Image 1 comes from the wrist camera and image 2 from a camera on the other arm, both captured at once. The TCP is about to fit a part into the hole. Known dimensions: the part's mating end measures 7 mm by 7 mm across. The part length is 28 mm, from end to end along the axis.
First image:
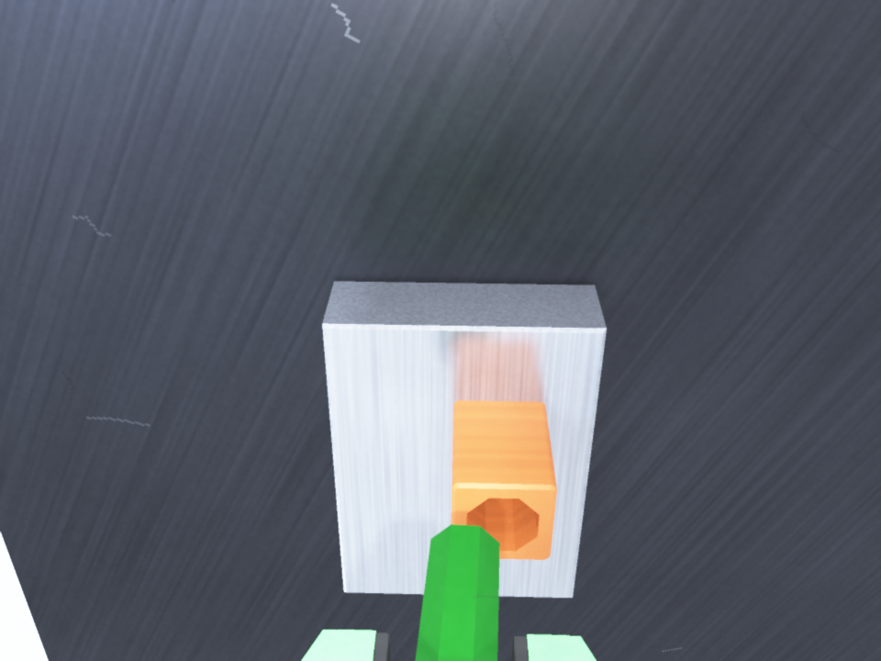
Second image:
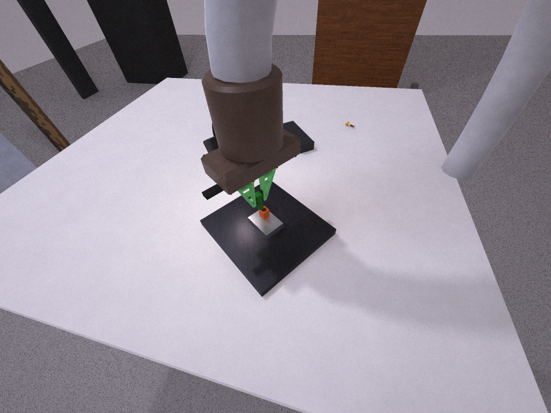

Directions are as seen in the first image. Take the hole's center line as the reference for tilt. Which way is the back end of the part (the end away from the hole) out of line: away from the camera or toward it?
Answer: Toward it

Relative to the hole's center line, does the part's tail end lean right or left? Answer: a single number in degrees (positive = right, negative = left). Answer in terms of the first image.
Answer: -3

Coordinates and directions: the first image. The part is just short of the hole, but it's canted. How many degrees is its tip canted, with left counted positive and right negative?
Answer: -3°

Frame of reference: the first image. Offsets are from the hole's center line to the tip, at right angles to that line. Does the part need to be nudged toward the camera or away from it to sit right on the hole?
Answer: Away from it
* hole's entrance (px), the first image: (502, 525)
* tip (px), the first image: (465, 551)
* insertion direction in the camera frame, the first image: [0.03, -0.53, 0.85]
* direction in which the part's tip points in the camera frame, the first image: [0.08, -0.47, 0.88]
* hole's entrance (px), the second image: (263, 209)
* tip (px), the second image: (261, 208)
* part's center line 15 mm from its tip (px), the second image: (259, 201)
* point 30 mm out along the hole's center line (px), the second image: (262, 194)
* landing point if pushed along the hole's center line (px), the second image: (261, 210)
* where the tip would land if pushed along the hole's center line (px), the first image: (465, 516)
